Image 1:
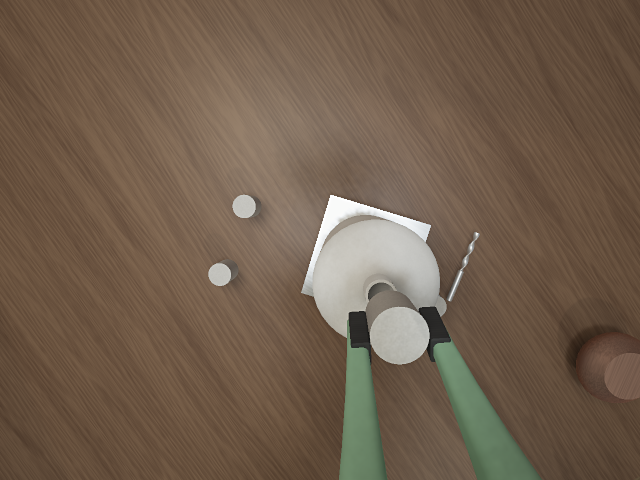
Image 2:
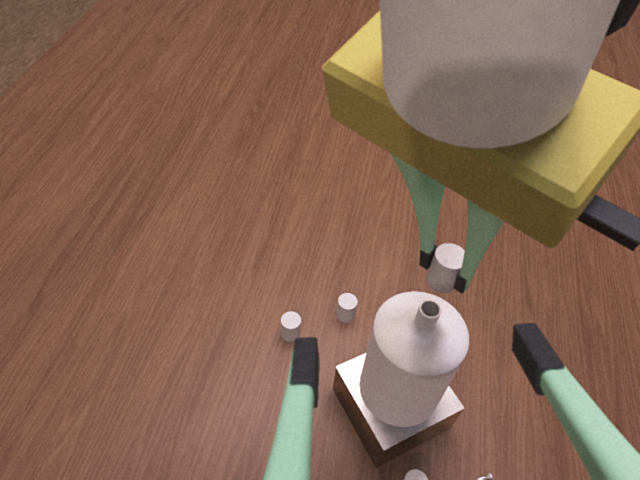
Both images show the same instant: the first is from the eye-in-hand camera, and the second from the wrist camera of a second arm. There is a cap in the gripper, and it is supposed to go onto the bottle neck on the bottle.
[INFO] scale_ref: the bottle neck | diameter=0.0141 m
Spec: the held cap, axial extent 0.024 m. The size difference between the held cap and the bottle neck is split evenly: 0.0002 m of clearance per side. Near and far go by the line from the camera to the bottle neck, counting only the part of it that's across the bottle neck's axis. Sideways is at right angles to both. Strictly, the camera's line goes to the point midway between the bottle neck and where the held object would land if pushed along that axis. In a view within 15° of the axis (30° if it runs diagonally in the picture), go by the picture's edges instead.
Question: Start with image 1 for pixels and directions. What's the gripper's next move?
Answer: It's lined up and straight, so slide it straight on.
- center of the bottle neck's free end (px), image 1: [381, 295]
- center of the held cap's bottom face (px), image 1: [389, 314]
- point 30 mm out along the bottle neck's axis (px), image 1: [389, 314]
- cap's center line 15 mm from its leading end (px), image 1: [395, 327]
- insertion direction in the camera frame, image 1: [0.05, -0.09, 0.99]
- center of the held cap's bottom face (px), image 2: [441, 280]
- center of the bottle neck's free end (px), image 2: [430, 308]
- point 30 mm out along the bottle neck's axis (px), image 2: [441, 280]
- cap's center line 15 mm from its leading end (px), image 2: [447, 265]
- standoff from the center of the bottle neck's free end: 3.0 cm
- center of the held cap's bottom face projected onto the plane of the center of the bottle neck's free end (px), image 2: [430, 308]
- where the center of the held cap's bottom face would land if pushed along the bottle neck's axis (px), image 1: [381, 295]
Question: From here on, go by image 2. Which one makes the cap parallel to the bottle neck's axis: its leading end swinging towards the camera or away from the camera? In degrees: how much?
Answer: 0 deg
